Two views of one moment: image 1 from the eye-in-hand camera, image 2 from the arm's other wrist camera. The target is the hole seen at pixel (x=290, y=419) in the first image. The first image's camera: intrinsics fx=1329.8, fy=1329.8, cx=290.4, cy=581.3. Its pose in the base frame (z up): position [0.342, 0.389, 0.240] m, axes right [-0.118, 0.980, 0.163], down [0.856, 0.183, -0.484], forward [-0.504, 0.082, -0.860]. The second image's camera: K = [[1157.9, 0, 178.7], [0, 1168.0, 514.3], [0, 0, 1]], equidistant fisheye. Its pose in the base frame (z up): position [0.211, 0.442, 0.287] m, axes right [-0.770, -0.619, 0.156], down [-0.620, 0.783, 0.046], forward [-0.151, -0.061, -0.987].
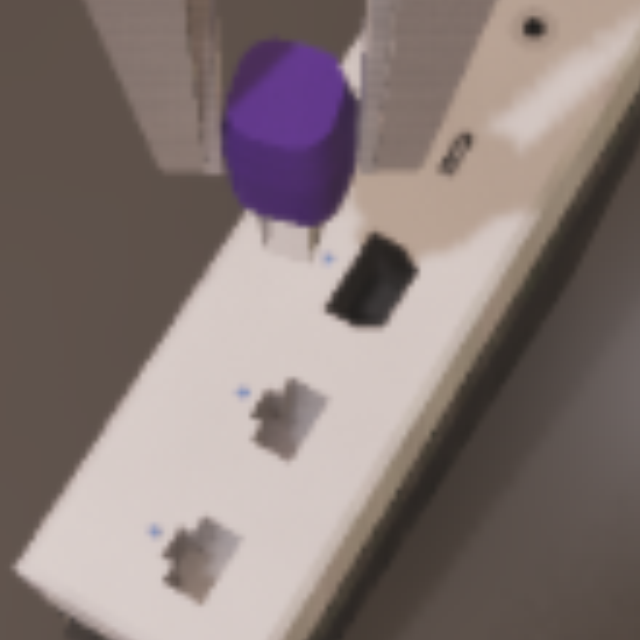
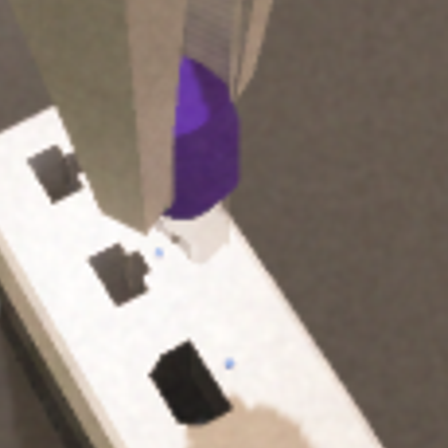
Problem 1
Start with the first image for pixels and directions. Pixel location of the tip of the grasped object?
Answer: (301, 219)
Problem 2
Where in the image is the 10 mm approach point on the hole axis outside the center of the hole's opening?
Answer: (288, 398)
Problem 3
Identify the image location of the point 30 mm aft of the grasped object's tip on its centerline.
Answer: (287, 109)
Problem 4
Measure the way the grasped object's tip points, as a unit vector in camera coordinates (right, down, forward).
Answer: [0.06, 0.14, 0.99]
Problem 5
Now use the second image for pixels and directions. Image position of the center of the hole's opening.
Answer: (118, 274)
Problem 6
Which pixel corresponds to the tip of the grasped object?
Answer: (189, 232)
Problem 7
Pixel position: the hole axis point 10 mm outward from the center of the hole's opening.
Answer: (114, 248)
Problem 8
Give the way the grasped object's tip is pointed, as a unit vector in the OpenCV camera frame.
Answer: [0.06, 0.33, 0.94]
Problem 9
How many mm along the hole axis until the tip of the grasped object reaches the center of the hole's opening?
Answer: 33 mm
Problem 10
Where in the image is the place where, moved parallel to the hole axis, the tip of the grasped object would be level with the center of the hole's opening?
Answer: (192, 324)
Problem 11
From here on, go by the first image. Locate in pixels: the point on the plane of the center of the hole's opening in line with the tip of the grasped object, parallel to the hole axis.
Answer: (305, 315)
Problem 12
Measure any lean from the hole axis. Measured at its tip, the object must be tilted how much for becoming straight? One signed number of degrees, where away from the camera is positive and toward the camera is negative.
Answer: -3°
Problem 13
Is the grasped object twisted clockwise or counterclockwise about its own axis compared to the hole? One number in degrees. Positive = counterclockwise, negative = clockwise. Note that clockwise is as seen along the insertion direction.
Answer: 13
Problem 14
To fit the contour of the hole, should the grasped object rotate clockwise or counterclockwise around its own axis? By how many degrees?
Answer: clockwise, 13°
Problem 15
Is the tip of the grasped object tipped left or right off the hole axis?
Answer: right
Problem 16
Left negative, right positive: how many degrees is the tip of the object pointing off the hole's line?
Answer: 2°
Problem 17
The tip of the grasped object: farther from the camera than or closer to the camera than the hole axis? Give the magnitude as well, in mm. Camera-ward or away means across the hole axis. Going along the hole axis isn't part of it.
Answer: farther, 17 mm
